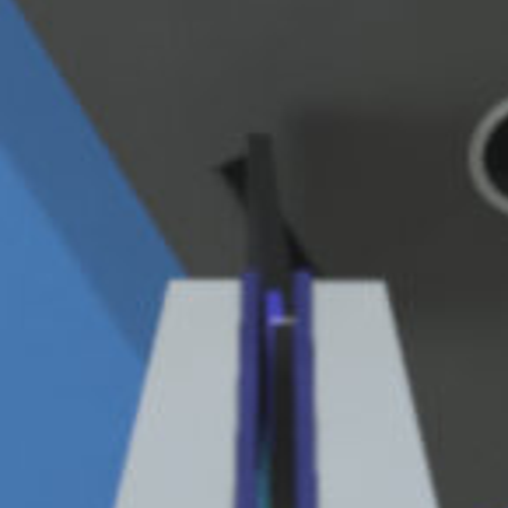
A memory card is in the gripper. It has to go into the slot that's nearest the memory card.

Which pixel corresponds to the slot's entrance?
[291, 265]

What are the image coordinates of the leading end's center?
[258, 247]

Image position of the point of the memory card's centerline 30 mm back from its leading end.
[281, 434]

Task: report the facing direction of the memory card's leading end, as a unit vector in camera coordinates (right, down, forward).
[-0.07, -0.44, 0.90]

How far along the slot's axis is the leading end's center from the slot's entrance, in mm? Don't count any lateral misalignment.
4.8 mm

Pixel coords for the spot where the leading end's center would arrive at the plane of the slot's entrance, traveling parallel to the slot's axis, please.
[258, 221]

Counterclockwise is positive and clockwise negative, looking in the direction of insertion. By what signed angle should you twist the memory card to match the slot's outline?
+27°

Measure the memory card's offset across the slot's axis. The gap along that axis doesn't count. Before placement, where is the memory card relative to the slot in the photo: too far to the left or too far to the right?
It's too far to the left.

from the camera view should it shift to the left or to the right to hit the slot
to the right

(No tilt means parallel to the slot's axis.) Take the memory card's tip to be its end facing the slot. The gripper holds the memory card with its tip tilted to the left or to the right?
The tip is tilted to the left.

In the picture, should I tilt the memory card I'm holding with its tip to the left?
No

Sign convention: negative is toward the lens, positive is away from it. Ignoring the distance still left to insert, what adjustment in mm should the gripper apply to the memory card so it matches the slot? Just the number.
5.0

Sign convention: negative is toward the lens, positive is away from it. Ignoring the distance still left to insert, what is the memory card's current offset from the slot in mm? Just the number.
-5.0
